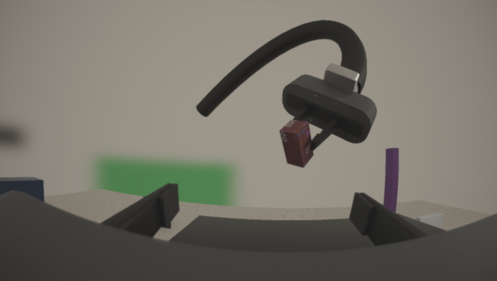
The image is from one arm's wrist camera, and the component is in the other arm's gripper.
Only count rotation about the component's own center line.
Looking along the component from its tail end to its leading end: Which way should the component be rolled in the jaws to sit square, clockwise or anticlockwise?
anticlockwise
